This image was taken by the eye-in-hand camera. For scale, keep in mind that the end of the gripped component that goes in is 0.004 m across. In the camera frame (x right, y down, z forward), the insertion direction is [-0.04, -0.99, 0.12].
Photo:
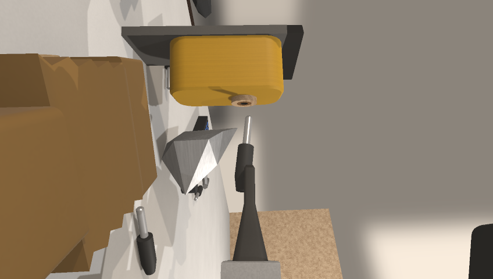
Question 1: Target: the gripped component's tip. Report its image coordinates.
(248, 117)
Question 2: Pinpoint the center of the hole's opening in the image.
(244, 103)
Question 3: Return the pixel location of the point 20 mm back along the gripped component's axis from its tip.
(245, 150)
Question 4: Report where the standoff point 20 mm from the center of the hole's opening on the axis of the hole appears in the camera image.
(245, 138)
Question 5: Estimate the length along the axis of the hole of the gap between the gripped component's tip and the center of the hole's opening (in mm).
8.6
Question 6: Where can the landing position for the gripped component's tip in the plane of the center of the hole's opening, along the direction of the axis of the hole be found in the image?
(248, 101)
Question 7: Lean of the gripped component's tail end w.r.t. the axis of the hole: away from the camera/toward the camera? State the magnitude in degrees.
18.3° toward
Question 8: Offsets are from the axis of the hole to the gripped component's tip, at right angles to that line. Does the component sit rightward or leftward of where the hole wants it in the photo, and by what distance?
Rightward, 2.4 mm
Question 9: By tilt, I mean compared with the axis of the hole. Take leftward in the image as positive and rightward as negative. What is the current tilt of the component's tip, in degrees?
-6.9°
